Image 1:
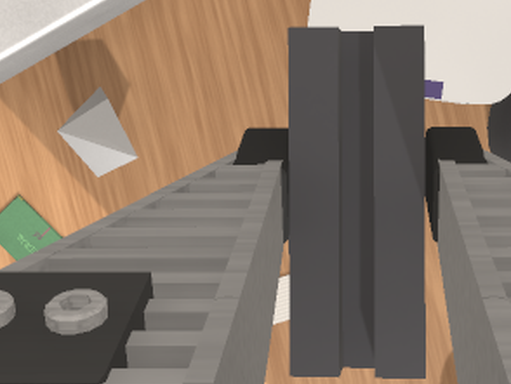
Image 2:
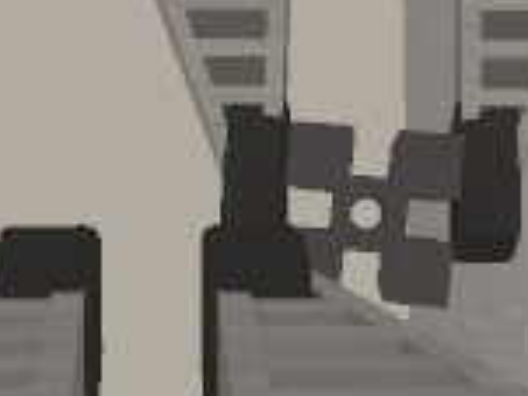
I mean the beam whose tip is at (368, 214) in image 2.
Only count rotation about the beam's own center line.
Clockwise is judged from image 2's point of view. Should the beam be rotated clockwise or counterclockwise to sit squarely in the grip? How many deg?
Counterclockwise, 4°
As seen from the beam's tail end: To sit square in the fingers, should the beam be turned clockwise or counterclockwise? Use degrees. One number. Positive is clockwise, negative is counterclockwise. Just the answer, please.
+4
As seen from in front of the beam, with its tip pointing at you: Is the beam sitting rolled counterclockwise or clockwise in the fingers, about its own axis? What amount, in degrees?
Clockwise, 4°
